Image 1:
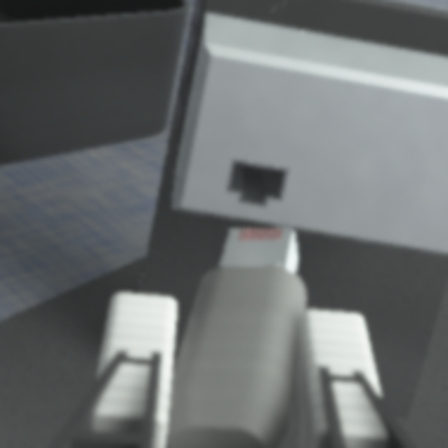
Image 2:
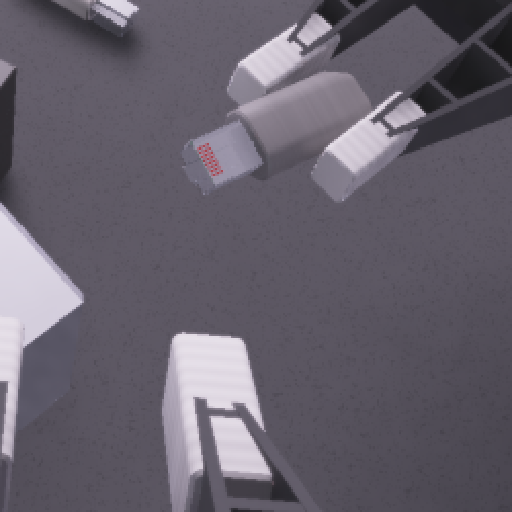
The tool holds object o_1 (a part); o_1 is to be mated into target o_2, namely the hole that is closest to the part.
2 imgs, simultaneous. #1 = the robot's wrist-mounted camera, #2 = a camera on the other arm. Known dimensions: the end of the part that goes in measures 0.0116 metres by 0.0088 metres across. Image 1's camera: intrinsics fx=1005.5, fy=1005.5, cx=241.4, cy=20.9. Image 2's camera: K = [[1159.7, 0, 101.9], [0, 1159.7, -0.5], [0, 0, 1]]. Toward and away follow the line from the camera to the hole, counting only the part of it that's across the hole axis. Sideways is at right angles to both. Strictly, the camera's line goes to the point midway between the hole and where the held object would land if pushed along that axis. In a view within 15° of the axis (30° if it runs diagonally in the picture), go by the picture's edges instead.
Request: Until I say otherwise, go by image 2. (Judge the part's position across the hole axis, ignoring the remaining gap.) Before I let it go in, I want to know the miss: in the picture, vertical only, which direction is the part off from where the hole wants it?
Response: Up
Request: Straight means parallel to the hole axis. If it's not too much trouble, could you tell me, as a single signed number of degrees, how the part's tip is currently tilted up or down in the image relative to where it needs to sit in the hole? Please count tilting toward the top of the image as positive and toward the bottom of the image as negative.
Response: +10°
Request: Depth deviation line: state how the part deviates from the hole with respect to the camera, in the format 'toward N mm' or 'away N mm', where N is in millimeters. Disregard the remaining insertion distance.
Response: toward 10 mm
